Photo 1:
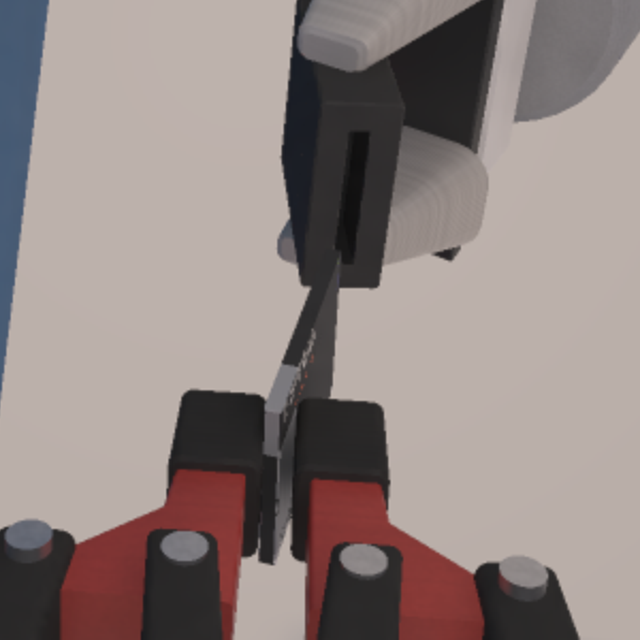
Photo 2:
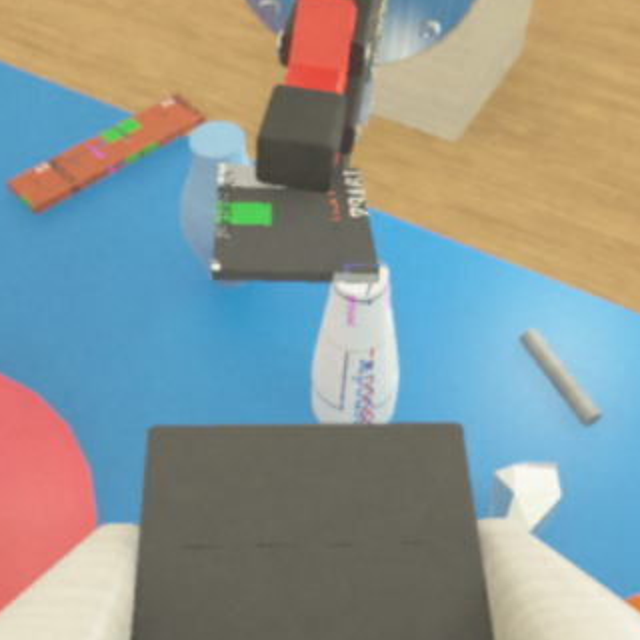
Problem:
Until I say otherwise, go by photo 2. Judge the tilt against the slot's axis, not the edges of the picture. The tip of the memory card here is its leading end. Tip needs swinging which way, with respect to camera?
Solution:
Away from the camera.

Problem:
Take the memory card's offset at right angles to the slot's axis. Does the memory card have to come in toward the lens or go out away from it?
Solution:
in

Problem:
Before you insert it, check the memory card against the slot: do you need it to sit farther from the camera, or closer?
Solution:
Closer

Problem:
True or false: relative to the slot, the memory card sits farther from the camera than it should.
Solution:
True
